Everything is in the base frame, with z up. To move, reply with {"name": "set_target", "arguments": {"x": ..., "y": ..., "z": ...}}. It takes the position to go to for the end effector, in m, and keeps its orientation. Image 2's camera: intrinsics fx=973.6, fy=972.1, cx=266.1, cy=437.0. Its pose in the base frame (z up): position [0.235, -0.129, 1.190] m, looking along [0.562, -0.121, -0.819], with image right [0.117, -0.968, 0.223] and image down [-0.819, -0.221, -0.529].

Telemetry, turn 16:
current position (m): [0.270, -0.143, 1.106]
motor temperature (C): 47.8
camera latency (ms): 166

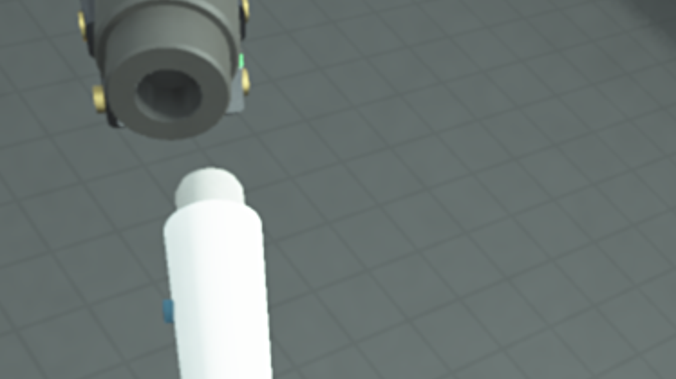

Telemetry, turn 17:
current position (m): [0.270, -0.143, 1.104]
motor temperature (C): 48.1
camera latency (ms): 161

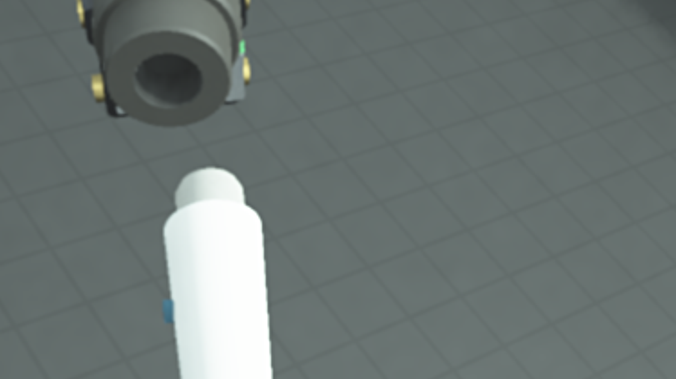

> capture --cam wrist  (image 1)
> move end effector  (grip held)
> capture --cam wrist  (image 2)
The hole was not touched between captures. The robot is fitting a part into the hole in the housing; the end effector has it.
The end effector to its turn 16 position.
{"name": "set_target", "arguments": {"x": 0.270, "y": -0.143, "z": 1.106}}

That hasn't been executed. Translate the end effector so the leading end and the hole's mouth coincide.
{"name": "set_target", "arguments": {"x": 0.286, "y": -0.135, "z": 1.104}}

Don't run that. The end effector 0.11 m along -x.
{"name": "set_target", "arguments": {"x": 0.160, "y": -0.143, "z": 1.104}}

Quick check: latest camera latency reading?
161 ms
